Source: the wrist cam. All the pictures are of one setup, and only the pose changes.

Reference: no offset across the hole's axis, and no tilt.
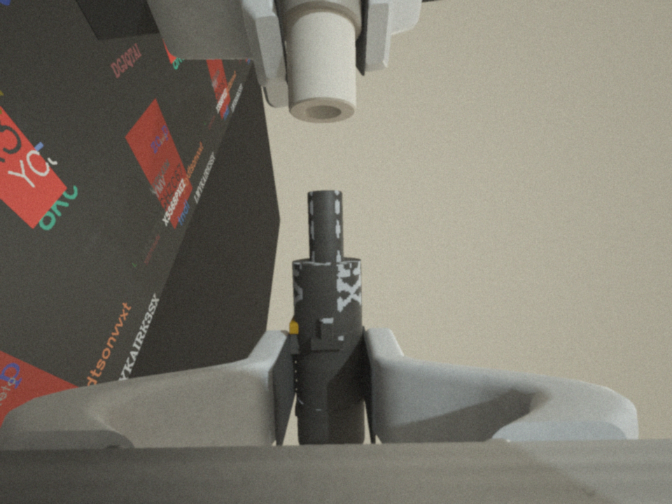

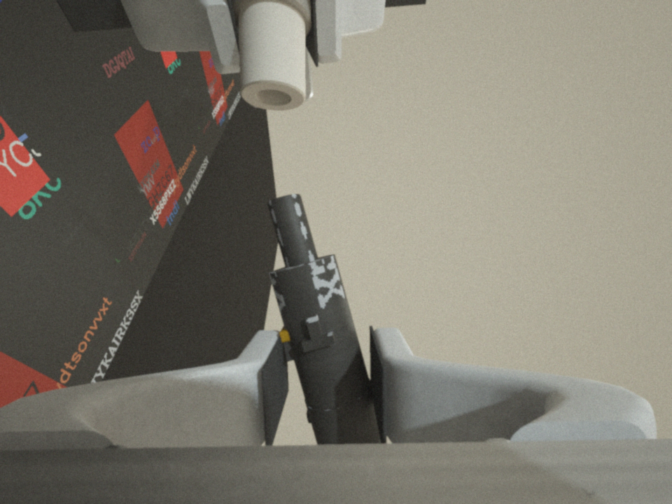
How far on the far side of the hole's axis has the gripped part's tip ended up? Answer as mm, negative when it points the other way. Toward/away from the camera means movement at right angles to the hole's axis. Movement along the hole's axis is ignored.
-2
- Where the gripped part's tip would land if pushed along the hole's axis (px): [282, 95]
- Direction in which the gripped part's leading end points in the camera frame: [-0.27, -0.96, -0.05]

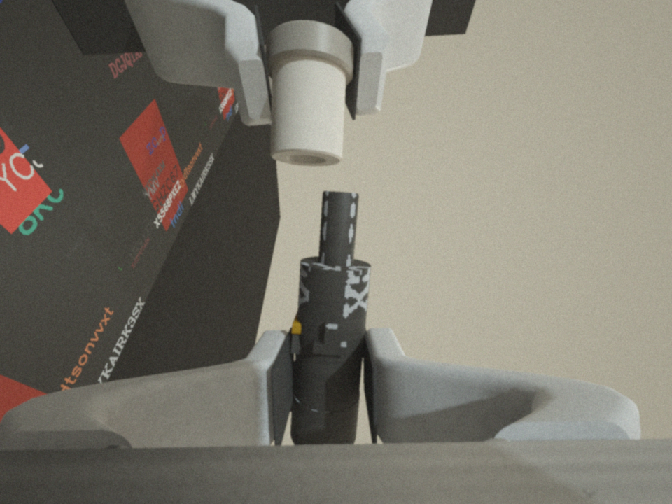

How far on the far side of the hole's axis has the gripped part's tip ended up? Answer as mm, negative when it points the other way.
2
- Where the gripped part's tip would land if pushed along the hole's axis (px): [342, 162]
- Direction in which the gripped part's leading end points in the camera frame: [0.07, -0.98, -0.16]

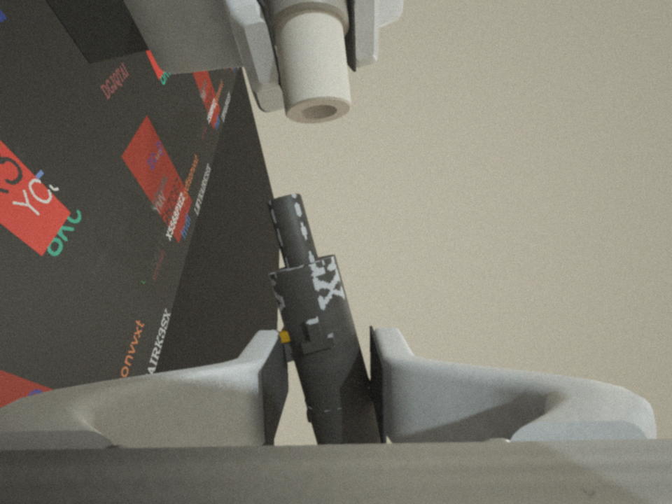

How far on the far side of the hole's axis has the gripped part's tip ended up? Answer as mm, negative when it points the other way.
1
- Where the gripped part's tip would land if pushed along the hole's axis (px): [272, 118]
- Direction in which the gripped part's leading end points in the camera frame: [-0.26, -0.96, -0.07]

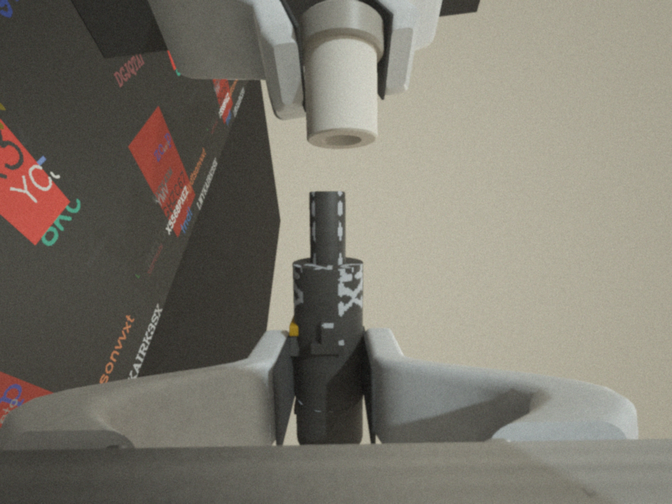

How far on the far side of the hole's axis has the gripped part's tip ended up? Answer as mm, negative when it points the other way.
1
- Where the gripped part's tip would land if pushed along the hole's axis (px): [325, 142]
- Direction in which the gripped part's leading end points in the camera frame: [-0.01, -0.99, -0.15]

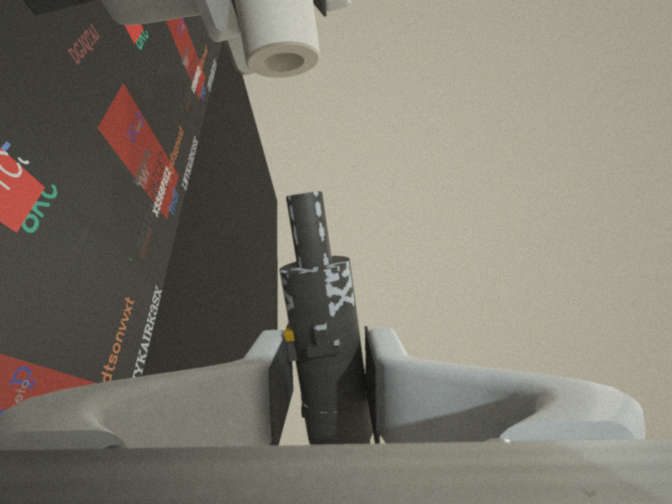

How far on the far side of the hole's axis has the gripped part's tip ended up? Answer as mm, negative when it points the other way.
0
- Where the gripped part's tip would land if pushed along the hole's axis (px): [283, 63]
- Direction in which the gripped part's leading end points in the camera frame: [-0.14, -0.98, -0.17]

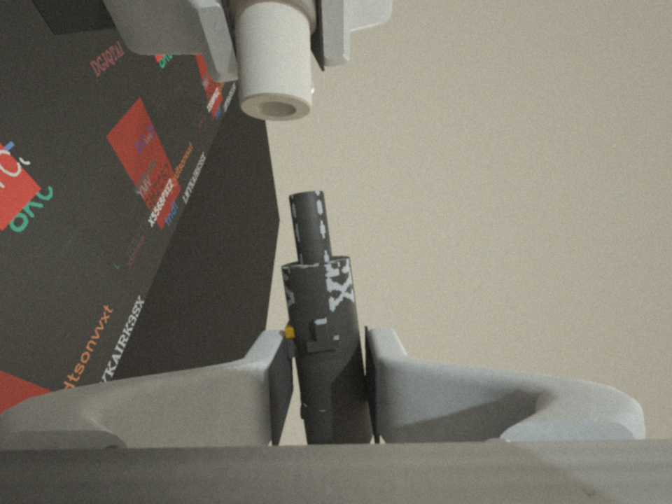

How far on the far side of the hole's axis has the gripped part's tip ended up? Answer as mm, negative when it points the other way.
3
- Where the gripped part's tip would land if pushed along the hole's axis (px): [303, 114]
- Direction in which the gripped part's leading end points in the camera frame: [-0.13, -0.99, -0.10]
